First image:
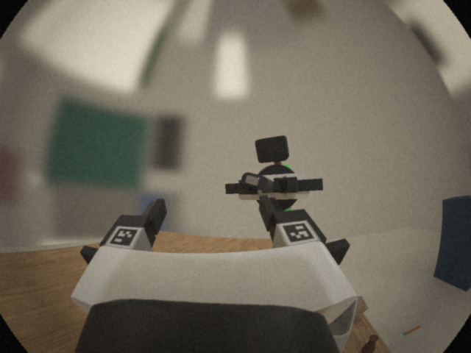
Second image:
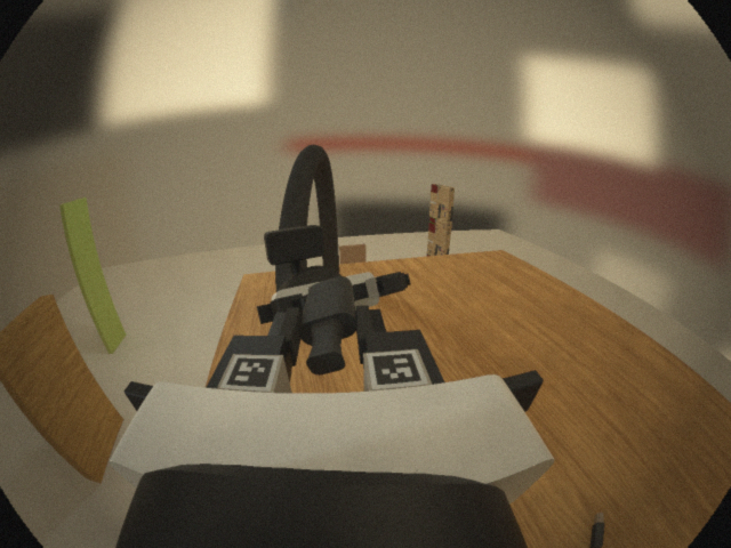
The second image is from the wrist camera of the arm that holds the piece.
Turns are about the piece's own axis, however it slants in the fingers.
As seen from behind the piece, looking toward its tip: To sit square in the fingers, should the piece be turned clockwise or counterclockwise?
clockwise
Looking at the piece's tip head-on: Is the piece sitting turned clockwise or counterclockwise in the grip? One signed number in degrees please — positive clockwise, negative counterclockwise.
17
